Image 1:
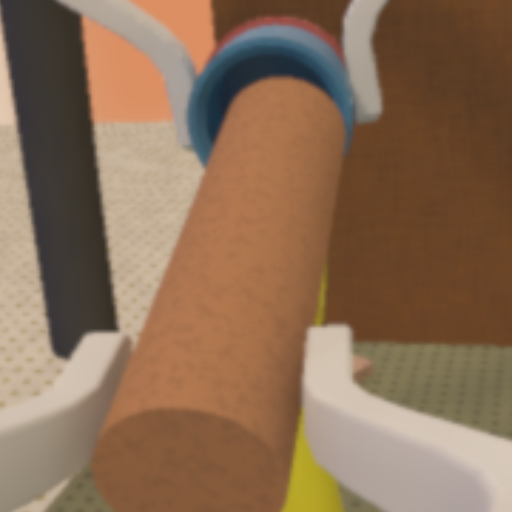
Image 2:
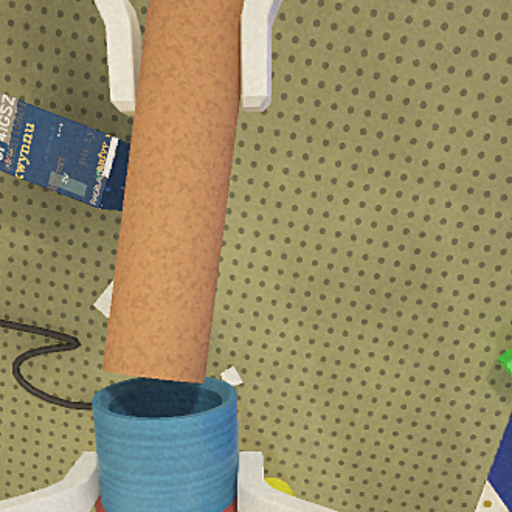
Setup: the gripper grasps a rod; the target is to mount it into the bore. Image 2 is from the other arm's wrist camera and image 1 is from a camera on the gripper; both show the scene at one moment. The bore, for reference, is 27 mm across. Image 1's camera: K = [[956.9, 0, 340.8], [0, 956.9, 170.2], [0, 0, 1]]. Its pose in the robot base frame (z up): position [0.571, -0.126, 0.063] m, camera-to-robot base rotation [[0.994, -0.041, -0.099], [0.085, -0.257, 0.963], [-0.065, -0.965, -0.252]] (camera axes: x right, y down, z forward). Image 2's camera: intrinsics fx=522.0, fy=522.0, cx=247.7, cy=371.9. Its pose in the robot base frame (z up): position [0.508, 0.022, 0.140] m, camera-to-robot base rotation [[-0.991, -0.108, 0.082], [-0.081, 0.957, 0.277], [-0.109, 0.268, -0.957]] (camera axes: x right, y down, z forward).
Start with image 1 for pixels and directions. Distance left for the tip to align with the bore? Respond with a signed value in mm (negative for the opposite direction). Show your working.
Tip at (285, 132), bore at (270, 120)
Gap along the axis ≈ 3.8 mm
Pushed straight in, it lands at (286, 128)
Its miss has a component of 16.3 px right
Scale that way ≈ 4.87 px/mm
Offset = 16.3 / 4.87 = 3.3 mm
So: 3.3
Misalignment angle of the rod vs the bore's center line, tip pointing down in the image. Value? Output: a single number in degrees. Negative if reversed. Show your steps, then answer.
Tip at (285, 132)
50 mm back along its center line: (243, 285)
If it were straight, that would be at (265, 200)
The difference has a component of 89.7 px down in the image
At about 6.18 px/mm, that's 89.7 / 6.18 = 14.5 mm
Its back end leans asin(14.5 / 50) = 17° that way, so its tip points up in the image
So: -17
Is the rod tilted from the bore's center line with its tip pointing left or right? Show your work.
Tip at (285, 132)
50 mm back along its center line: (243, 285)
If it were straight, that would be at (265, 200)
The difference has a component of 26.1 px left
At about 6.5 px/mm, that's 26.1 / 6.5 = 4.0 mm
Its back end leans asin(4.0 / 50) = 5° that way, so its tip points right
So: Right
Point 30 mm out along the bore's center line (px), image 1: (257, 153)
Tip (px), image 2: (154, 376)
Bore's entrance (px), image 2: (165, 394)
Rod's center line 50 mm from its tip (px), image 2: (180, 170)
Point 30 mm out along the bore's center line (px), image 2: (159, 267)
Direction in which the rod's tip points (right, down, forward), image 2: [-0.13, 0.99, 0.01]
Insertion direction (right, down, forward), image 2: [0.00, 0.96, 0.28]
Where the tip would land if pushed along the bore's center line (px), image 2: (155, 391)
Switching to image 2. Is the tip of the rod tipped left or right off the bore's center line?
Left
